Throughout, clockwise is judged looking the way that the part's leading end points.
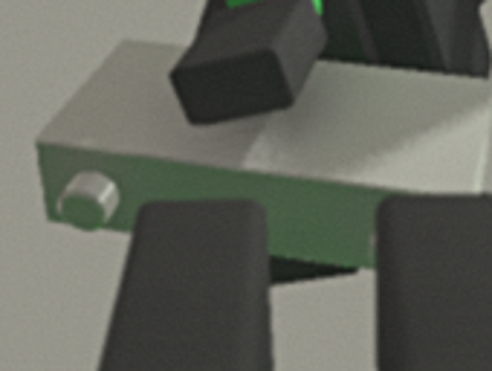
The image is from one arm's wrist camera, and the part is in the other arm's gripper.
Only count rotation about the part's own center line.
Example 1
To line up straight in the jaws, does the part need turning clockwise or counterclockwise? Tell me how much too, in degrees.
19.9° clockwise
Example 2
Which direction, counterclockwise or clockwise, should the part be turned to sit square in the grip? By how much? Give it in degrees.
19.9° clockwise
